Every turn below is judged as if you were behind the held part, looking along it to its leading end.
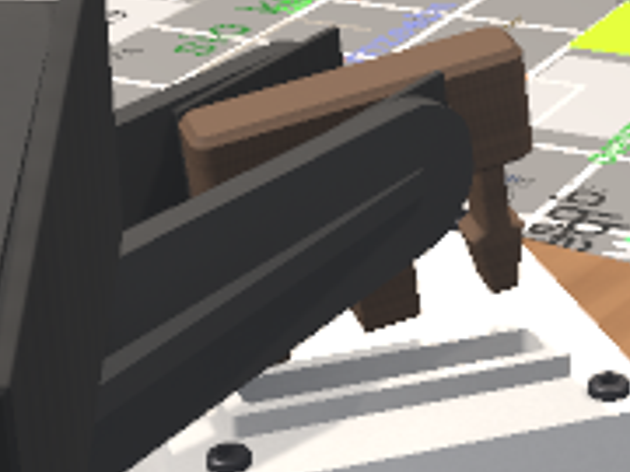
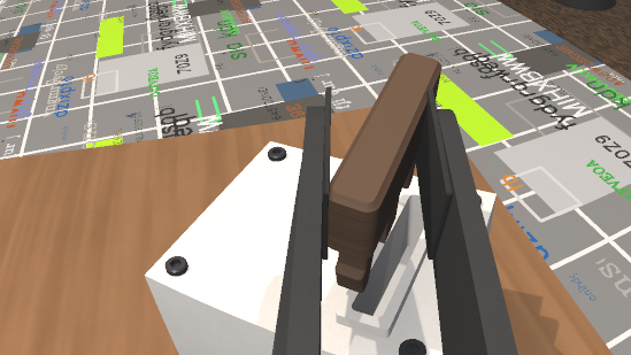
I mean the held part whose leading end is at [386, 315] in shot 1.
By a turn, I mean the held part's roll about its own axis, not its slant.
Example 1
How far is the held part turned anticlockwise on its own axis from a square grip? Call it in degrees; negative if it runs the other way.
-22.5
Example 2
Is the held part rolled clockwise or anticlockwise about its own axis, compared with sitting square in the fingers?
clockwise
